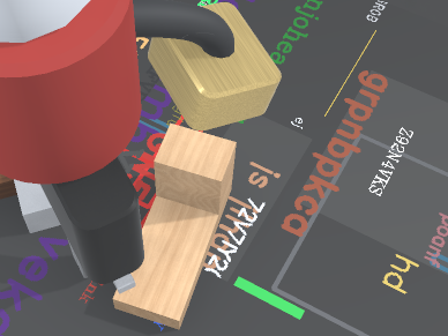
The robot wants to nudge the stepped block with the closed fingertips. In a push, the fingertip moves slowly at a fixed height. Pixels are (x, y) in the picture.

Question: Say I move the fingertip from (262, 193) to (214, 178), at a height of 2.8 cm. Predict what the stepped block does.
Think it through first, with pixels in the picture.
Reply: In the picture, it goes mostly left.
The center of mass is at (183, 211). Projected to the push's height, it's at (183, 203).
The push's line passes above the center of mass.
Pushing left, above the center of mass, turns it counterclockwise.
Answer: It slides, and turns counterclockwise by about 20° (seen from above).
